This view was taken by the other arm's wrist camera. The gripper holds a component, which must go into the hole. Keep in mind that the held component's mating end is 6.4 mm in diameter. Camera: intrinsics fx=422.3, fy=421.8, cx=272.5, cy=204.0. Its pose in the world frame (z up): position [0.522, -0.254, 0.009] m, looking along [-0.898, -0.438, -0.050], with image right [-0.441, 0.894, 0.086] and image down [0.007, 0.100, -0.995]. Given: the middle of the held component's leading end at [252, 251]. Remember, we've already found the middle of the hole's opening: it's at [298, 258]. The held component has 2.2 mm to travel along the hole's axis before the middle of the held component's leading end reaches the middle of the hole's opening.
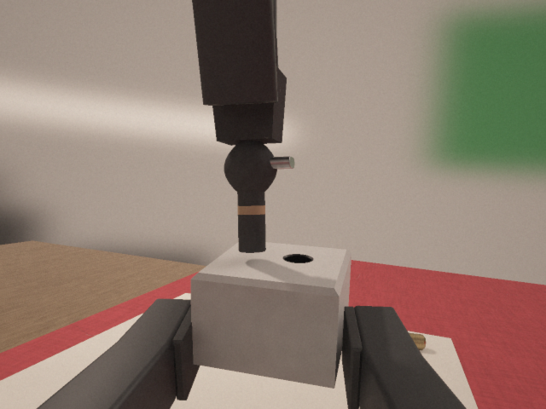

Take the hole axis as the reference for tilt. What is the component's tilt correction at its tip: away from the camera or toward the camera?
The tip needs 9° away from the camera.
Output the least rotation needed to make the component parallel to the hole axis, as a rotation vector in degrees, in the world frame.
[-6, 7, 1]
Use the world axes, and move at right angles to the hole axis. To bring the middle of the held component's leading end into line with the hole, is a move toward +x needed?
no
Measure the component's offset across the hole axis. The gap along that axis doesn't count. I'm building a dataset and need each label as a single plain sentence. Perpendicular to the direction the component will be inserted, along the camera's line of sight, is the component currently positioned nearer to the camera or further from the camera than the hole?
It is positioned nearer to the camera.
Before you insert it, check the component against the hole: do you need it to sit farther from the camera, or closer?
Farther
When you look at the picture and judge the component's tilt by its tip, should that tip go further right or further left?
The tip should go further left.
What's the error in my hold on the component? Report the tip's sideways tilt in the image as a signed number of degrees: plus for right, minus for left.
2°
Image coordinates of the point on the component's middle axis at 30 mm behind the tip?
[249, 121]
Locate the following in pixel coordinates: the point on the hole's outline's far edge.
[297, 254]
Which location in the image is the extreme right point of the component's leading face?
[266, 250]
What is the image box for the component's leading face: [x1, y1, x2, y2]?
[238, 249, 265, 253]
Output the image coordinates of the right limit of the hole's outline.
[312, 258]
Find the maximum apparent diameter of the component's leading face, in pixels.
27 px
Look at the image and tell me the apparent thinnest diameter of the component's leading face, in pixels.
4 px
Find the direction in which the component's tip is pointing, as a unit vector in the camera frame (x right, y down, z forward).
[0.02, 1.00, 0.02]
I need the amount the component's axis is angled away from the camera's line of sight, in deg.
82 degrees
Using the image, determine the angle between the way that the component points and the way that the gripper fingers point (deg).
11 degrees
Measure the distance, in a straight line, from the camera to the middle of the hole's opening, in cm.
10.2 cm
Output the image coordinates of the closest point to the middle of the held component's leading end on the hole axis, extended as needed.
[298, 249]
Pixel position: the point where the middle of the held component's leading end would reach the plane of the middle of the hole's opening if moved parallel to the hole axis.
[252, 260]
